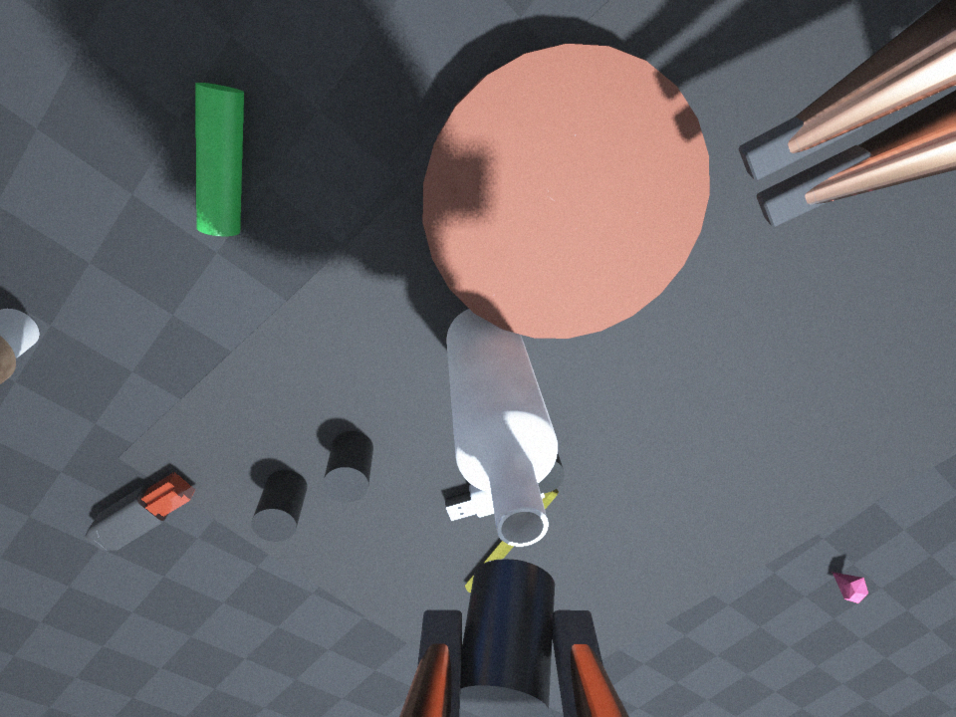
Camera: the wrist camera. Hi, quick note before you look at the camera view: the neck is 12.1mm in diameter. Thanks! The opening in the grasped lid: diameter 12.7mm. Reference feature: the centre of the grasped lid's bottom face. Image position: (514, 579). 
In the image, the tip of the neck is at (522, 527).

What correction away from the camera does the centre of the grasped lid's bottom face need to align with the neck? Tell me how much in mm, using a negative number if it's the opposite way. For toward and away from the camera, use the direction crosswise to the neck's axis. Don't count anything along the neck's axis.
-0.3
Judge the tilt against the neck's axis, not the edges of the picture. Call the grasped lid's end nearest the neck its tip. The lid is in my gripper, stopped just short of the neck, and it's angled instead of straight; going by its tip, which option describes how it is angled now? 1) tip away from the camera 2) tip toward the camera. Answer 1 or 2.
2
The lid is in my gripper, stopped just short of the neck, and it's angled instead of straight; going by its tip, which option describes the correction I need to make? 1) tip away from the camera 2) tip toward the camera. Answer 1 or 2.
1
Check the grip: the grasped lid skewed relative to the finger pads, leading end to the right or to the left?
Right
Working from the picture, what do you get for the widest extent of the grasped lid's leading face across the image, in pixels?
82 px
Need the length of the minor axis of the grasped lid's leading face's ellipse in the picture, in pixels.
40 px
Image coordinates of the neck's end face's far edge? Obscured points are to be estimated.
(525, 546)
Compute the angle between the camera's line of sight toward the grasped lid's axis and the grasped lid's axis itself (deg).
63°
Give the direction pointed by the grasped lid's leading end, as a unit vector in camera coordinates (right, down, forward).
[0.15, -0.66, 0.74]
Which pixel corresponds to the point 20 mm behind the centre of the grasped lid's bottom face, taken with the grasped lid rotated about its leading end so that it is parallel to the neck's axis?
(529, 669)
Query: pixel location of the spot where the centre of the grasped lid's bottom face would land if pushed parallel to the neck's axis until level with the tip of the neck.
(505, 531)
